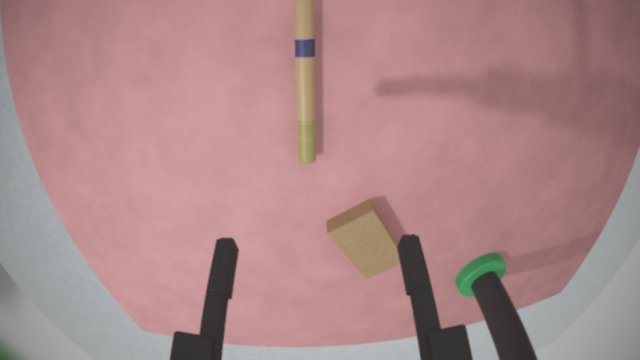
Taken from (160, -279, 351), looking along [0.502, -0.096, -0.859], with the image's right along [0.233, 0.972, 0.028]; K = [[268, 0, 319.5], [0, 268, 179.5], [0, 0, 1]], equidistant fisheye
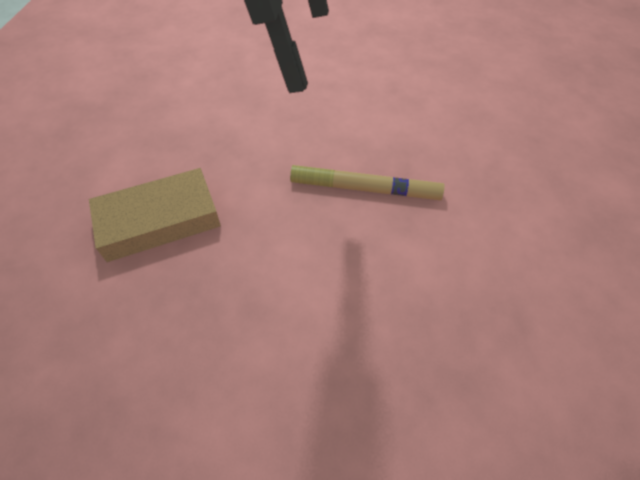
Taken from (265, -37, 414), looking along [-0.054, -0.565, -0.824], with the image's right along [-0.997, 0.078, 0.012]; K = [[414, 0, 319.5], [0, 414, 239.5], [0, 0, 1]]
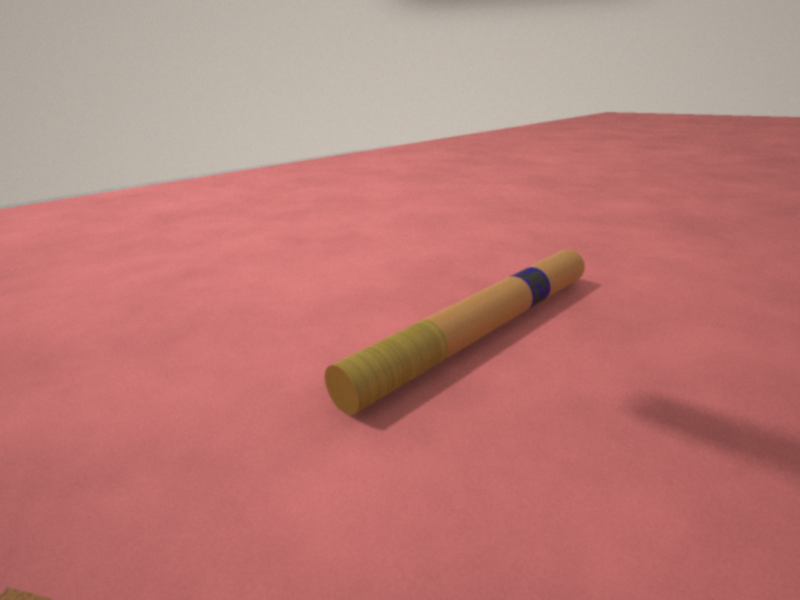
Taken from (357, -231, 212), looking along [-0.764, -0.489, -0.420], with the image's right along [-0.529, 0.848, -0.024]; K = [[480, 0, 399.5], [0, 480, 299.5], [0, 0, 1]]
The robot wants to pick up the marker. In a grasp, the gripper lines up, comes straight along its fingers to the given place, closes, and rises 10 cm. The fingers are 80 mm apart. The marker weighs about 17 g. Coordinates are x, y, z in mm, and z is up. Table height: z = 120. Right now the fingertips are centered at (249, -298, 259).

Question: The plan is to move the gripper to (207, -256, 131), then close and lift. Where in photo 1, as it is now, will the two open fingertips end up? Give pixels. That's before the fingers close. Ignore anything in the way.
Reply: (304, 84) and (399, 86)

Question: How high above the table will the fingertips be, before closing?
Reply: 11 mm

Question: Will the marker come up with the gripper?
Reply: No
